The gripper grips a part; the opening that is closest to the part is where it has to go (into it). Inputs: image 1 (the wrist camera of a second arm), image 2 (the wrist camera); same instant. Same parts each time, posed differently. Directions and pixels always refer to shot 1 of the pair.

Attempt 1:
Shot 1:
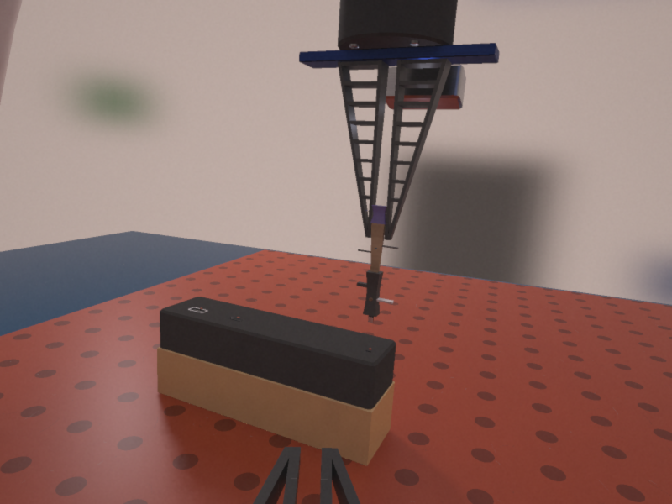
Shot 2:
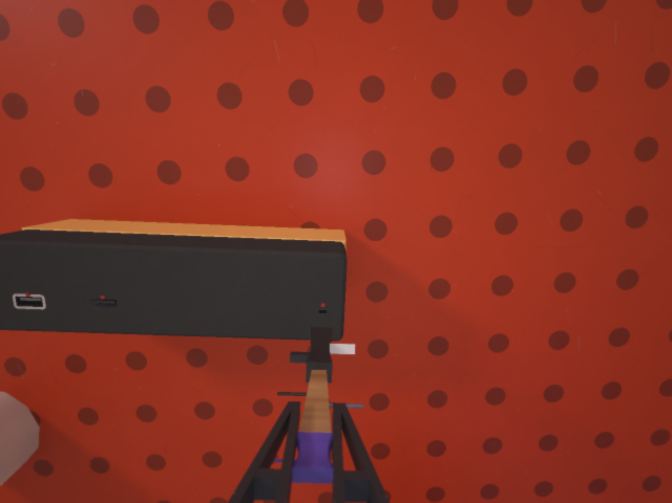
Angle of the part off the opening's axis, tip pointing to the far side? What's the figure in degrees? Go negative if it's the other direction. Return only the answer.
0
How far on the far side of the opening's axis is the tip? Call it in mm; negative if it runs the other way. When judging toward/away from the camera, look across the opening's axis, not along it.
0.0
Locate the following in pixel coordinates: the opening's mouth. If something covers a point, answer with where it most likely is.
(368, 351)
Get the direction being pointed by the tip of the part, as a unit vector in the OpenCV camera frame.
[-0.06, 0.98, 0.19]

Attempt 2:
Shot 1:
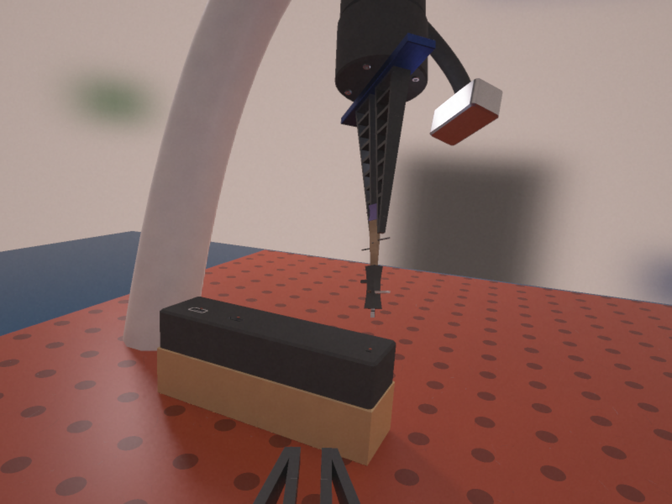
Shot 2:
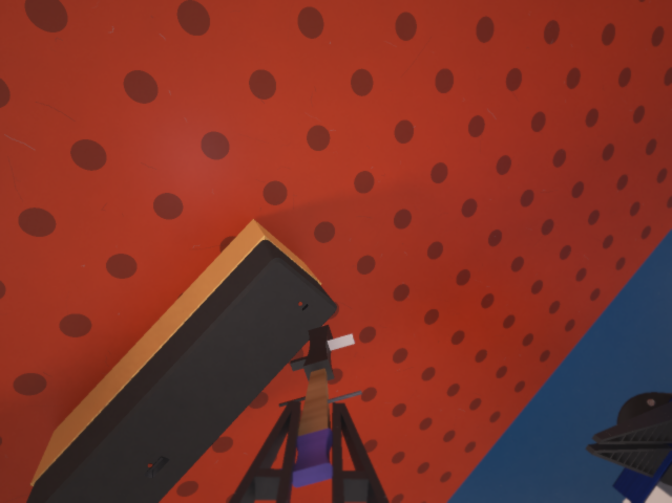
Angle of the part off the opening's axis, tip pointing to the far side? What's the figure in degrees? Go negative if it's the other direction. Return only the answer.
-22
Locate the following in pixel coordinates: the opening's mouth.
(368, 351)
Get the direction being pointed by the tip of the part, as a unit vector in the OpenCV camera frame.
[-0.04, 0.98, -0.18]

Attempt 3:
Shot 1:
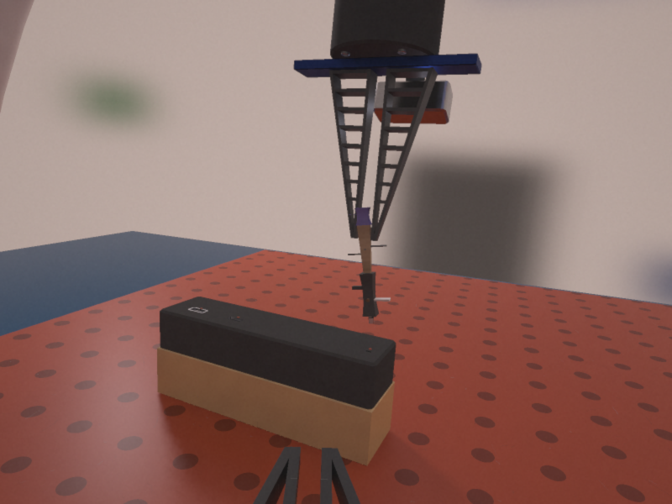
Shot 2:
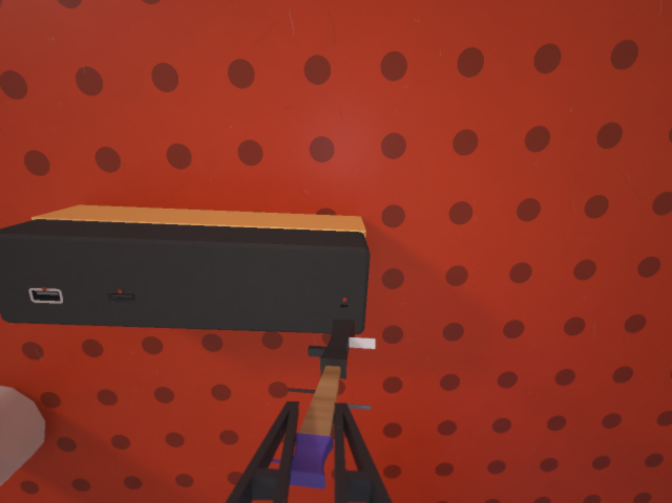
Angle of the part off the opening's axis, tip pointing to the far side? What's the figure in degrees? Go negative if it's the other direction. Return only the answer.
-3
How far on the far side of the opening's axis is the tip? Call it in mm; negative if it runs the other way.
1.9
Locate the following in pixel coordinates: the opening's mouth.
(368, 351)
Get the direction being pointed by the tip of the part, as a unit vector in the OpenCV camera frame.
[0.08, 0.99, 0.13]
